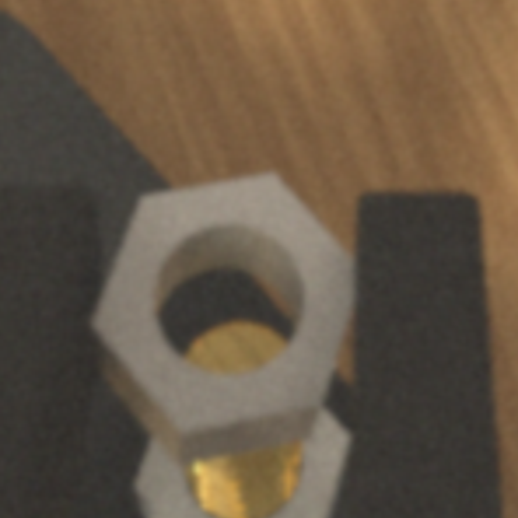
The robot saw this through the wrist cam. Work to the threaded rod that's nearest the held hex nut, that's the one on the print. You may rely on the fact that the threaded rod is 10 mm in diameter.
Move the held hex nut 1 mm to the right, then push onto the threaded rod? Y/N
No. Swing the held hex nut's rear end 4.0° to the left, pivoting on its bottom. Then make that move, and slide it straight on.
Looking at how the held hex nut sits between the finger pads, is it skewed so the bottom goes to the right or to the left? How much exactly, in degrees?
left, 5.9°
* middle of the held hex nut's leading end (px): (223,338)
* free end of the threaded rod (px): (239,385)
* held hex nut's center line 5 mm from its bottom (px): (227,314)
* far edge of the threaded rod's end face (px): (235,322)
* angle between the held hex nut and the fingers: 60.2°
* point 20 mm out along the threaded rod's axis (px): (235,294)
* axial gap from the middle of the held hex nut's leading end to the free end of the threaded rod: 12 mm
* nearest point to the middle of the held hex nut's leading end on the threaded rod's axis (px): (236,332)
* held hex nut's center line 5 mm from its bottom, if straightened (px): (222,314)
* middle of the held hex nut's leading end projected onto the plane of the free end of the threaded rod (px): (227,391)
